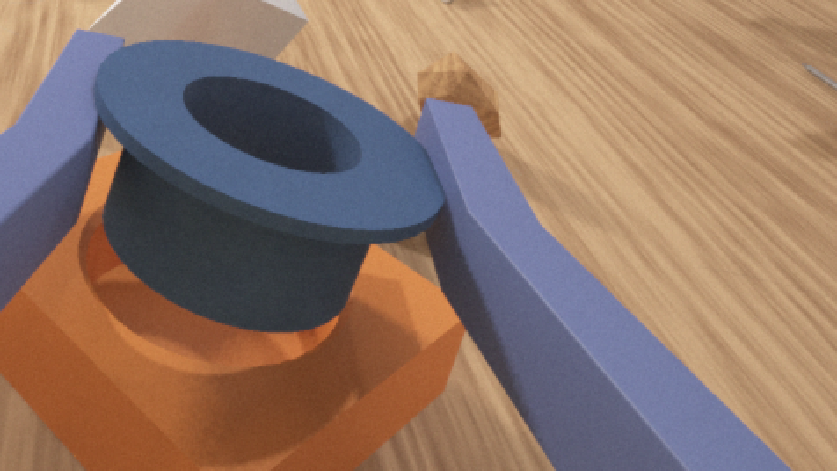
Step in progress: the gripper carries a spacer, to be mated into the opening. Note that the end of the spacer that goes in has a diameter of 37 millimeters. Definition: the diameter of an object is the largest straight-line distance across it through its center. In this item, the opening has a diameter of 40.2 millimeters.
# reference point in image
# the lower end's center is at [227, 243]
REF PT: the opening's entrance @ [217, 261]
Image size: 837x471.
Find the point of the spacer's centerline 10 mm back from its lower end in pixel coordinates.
[249, 183]
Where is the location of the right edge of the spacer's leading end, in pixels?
[349, 287]
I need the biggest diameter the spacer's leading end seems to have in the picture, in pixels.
261
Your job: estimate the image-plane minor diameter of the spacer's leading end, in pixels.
136
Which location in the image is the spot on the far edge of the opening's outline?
[234, 192]
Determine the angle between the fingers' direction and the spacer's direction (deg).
94
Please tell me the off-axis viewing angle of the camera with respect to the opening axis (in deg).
54
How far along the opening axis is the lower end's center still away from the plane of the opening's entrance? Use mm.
9.7 mm
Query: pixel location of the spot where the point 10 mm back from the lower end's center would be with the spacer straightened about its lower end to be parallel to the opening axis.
[242, 184]
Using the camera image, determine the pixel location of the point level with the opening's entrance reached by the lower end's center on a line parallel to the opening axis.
[214, 297]
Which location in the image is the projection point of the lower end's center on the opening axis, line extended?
[230, 209]
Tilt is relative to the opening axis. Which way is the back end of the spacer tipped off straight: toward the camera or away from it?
The back end is tipped away from the camera.
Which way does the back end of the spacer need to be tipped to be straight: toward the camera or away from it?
The back end needs to be tipped toward the camera.
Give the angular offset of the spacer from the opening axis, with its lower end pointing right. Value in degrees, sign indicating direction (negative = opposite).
-6
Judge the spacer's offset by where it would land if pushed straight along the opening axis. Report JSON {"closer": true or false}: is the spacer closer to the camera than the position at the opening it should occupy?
{"closer": true}
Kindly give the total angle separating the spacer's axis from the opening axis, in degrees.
8
